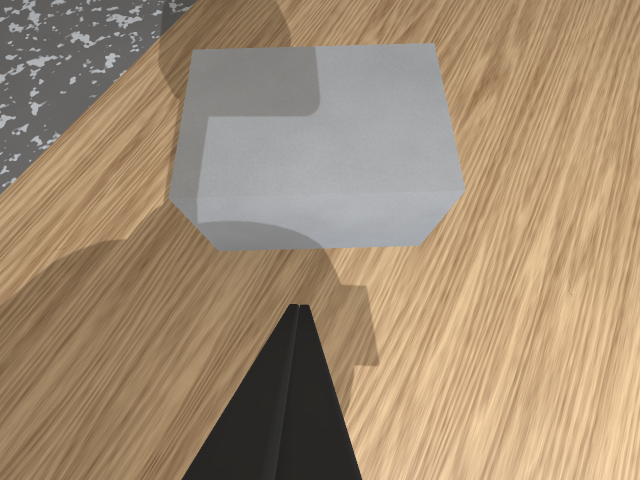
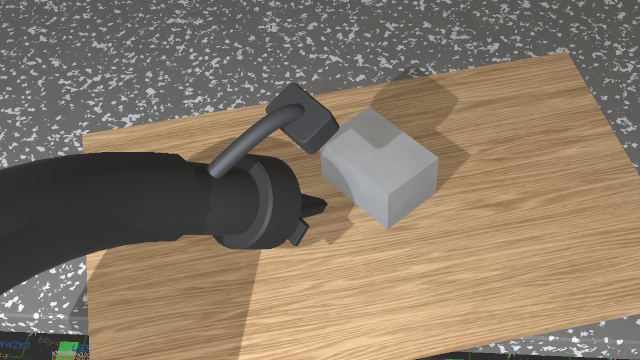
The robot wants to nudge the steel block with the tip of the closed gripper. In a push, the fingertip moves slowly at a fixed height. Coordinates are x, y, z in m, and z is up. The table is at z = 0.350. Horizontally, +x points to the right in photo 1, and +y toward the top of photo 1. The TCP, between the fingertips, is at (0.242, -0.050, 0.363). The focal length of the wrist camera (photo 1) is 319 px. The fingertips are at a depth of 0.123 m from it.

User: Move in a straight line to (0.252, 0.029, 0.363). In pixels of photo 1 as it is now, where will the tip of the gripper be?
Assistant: (322, 145)

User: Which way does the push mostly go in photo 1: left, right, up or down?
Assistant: up

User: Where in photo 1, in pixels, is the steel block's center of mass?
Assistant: (316, 156)

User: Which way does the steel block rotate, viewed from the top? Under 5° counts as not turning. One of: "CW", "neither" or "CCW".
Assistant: neither
